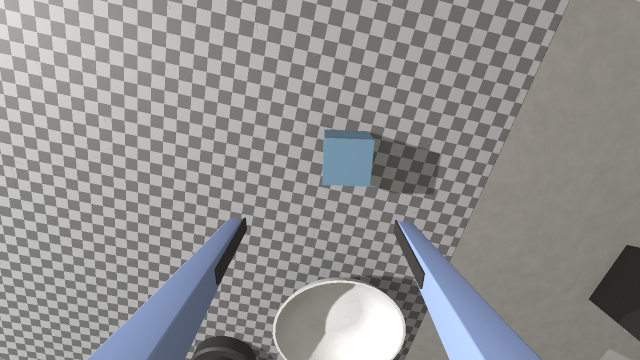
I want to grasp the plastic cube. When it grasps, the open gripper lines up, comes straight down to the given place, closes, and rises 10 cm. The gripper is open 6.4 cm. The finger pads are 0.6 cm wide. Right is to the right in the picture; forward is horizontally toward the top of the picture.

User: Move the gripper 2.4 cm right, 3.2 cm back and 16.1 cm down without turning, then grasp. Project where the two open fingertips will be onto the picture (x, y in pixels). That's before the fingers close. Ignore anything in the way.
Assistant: (313, 174) and (376, 175)

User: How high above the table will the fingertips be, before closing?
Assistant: 1.9 cm

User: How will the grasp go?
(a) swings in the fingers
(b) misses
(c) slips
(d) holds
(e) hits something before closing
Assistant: d

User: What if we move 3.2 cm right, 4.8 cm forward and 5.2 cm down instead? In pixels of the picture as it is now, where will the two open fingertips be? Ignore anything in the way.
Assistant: (320, 100) and (436, 102)

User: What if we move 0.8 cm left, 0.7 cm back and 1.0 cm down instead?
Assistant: (236, 226) and (371, 228)

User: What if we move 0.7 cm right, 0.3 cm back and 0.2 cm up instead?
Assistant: (261, 231) and (410, 233)

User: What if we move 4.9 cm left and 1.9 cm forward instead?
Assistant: (122, 181) and (278, 184)
